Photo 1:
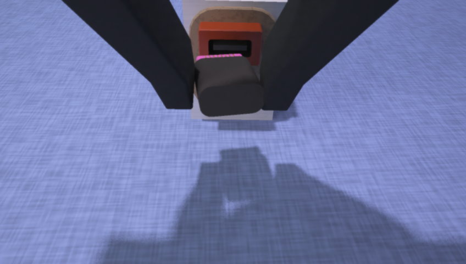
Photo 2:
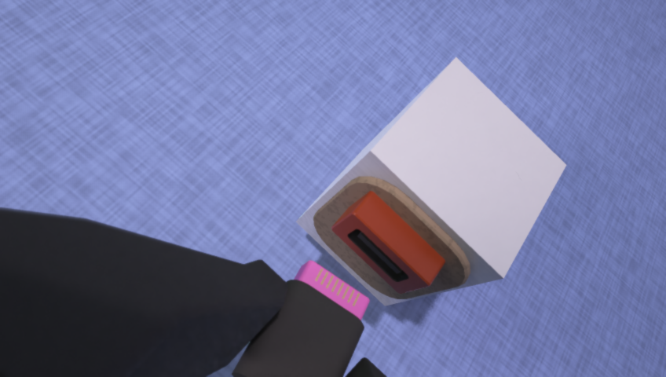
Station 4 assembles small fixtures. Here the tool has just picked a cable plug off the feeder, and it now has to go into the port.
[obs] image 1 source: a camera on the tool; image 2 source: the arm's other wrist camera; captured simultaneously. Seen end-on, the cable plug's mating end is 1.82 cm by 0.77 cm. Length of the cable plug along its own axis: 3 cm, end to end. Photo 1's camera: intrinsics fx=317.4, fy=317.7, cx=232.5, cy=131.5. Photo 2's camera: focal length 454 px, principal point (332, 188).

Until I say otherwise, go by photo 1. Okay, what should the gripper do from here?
Swing the cable plug's tail end 9.7° left and 4.9° away from the camera, pivoting on its leading end. Shift the cable plug 4.3 mm right. Then push it straight in.
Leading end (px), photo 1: (219, 63)
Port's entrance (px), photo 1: (230, 48)
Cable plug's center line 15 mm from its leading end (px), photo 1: (225, 80)
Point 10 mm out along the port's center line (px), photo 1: (230, 59)
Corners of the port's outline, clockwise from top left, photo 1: (208, 39), (252, 40), (251, 57), (208, 56)
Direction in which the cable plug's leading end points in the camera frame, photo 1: [-0.18, -0.57, 0.80]
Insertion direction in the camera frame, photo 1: [-0.01, -0.65, 0.76]
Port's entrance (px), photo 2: (377, 256)
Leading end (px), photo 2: (335, 282)
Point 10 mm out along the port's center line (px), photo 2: (355, 284)
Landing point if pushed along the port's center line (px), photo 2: (365, 245)
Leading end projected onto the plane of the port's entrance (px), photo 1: (220, 48)
